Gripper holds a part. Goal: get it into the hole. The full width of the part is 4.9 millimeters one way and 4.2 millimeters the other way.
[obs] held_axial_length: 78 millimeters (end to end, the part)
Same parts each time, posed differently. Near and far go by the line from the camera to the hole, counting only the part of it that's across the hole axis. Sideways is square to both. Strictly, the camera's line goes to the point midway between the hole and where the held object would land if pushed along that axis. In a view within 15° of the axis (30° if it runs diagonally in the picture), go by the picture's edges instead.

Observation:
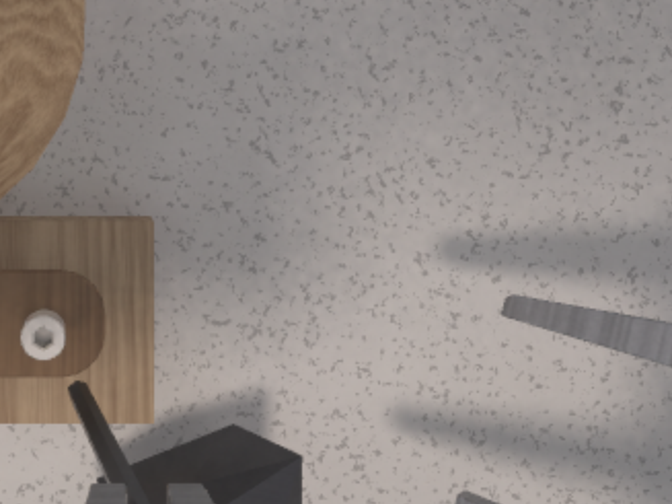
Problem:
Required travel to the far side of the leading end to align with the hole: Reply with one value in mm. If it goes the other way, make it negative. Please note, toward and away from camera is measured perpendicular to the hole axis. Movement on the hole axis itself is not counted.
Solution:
-3
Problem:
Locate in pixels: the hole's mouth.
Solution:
[43, 338]
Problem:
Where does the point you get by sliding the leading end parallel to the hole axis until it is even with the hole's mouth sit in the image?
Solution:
[78, 355]

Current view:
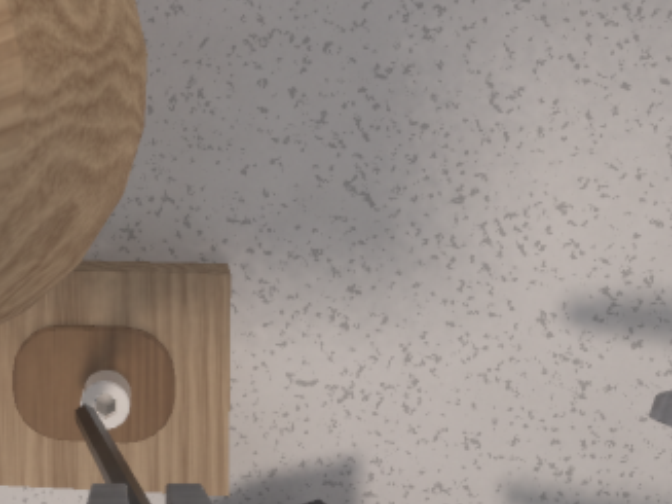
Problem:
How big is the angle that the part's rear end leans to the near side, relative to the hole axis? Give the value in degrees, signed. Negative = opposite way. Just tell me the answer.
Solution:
12.1
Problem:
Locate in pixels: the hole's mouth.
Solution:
[104, 405]
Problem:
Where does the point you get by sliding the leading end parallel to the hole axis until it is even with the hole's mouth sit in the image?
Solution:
[87, 402]

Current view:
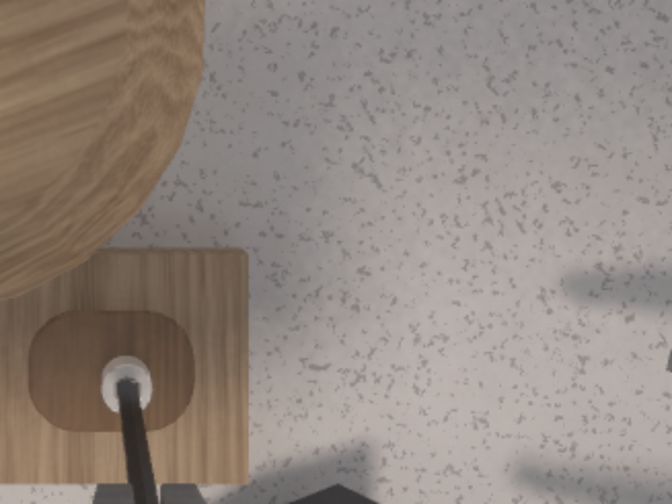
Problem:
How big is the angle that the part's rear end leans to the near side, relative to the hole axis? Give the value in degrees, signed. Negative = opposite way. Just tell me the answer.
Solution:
0.0
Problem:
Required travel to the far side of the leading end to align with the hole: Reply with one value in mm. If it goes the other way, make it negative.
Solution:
0
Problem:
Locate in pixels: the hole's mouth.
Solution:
[127, 389]
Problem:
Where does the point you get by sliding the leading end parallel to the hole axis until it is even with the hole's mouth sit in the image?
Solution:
[127, 389]

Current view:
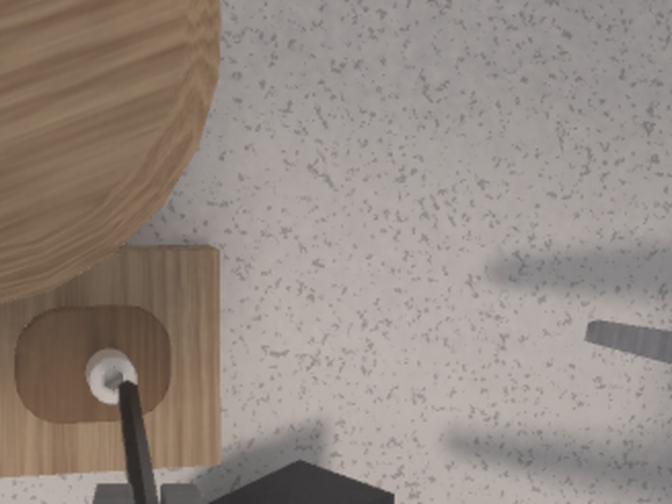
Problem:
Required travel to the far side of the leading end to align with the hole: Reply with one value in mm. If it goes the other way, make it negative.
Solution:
1
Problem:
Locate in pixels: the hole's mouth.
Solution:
[113, 380]
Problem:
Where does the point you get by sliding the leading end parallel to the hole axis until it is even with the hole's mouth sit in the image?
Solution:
[118, 375]

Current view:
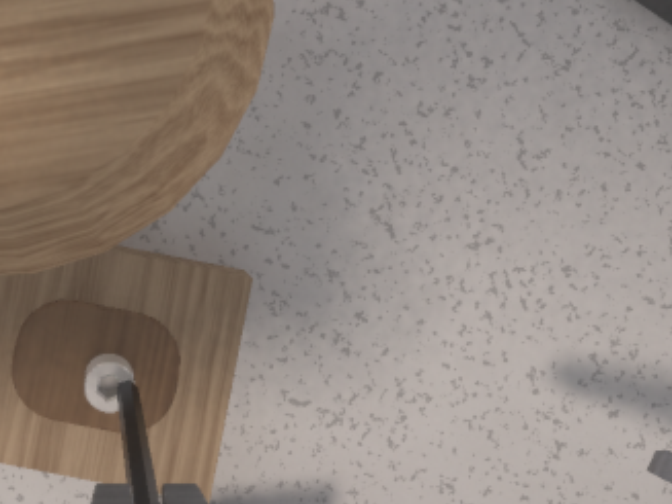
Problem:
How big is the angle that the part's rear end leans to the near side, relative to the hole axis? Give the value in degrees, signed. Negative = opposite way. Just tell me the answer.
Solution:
0.0
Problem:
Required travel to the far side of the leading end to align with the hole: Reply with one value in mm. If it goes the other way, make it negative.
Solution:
-1
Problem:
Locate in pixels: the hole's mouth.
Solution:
[109, 387]
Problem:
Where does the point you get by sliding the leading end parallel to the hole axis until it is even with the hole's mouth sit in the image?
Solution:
[127, 389]

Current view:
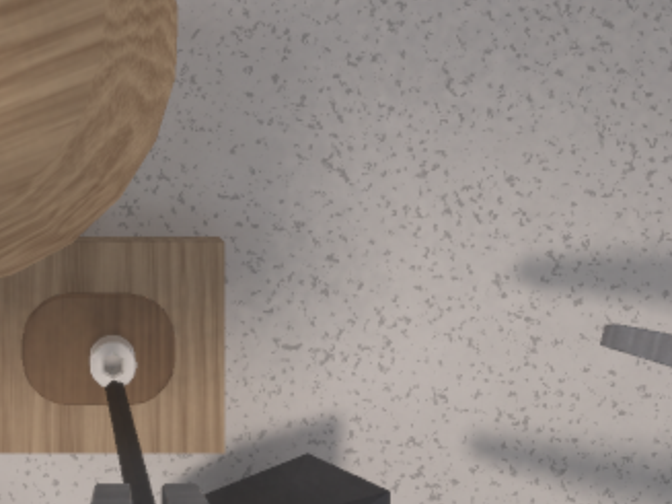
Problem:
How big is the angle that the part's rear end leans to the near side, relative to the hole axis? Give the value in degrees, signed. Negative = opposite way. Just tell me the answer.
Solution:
-0.3
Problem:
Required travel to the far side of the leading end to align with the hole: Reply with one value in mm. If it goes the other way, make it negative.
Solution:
0
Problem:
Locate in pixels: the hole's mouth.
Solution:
[113, 365]
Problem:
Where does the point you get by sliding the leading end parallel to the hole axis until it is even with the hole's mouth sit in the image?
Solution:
[112, 366]

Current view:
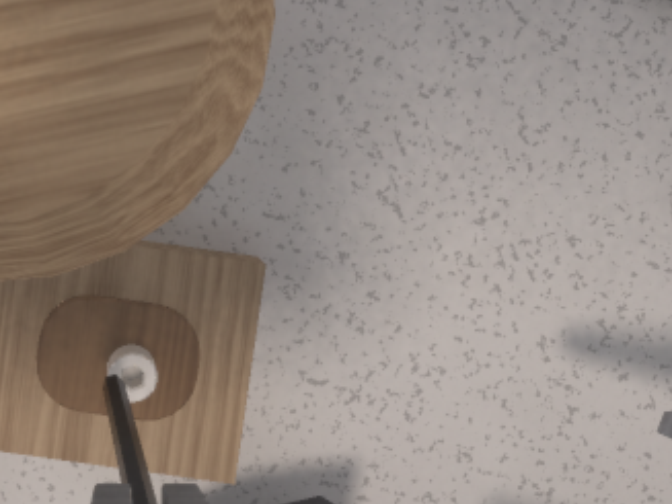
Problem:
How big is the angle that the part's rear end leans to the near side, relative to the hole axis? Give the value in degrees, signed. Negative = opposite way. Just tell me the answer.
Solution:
-0.6
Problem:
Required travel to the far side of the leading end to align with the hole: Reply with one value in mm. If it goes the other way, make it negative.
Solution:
1
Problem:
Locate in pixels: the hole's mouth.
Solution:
[132, 378]
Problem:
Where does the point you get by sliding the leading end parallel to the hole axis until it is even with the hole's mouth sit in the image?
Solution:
[112, 375]

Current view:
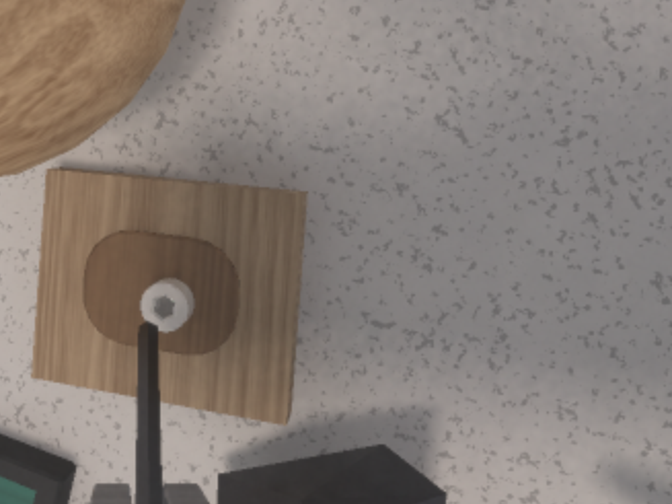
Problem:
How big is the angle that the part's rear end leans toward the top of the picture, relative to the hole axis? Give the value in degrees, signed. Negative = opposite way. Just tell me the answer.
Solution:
-14.2
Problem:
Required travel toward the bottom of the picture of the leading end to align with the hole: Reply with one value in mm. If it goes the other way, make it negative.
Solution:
-3
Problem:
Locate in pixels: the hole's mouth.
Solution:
[163, 307]
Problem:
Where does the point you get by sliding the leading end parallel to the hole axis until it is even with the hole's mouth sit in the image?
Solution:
[160, 320]
